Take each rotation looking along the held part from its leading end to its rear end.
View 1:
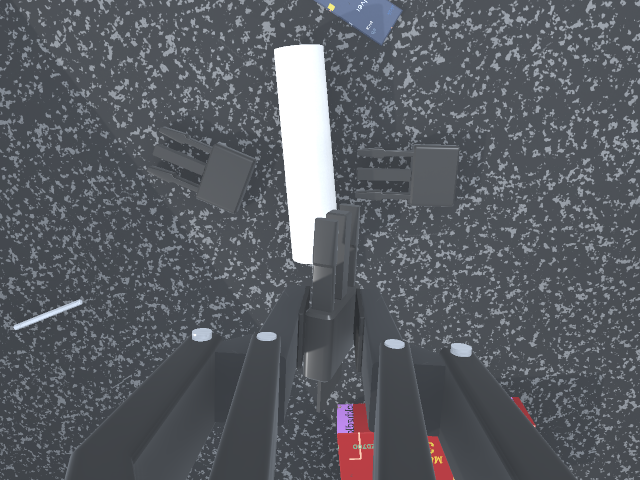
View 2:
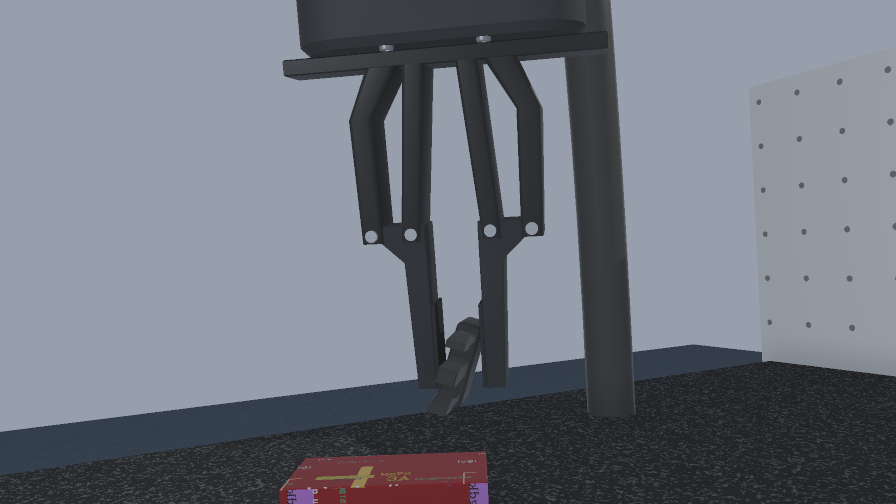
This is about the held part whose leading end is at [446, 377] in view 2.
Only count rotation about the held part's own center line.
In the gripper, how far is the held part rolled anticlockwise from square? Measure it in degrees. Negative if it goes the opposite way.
-18
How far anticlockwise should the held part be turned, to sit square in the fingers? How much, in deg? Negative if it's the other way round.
18
